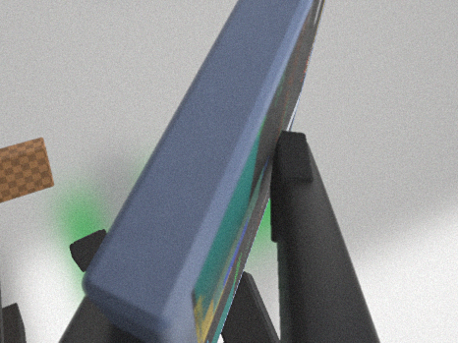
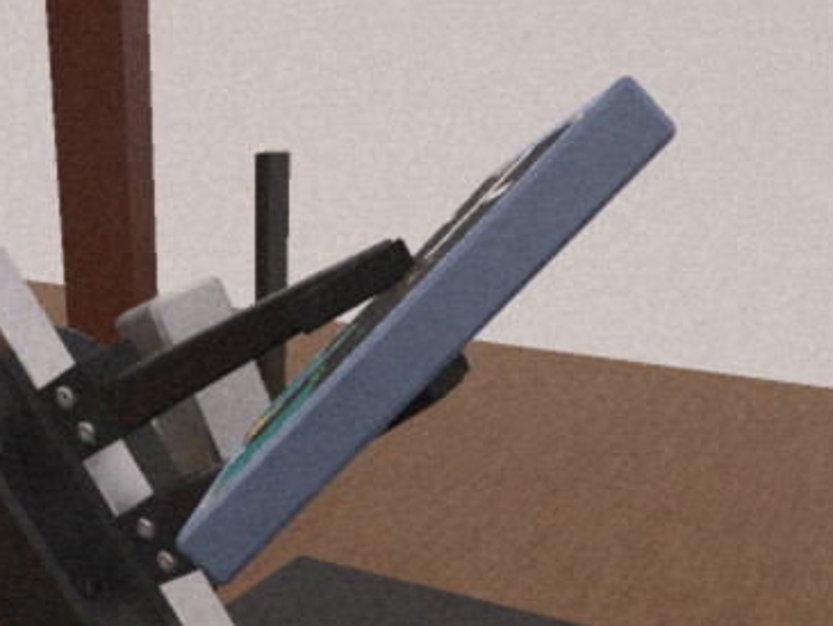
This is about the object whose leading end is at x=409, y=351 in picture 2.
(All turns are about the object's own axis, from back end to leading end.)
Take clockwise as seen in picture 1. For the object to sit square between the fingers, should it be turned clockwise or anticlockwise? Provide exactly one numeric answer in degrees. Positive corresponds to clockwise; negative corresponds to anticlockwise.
-16
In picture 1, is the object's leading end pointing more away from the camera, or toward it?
Away
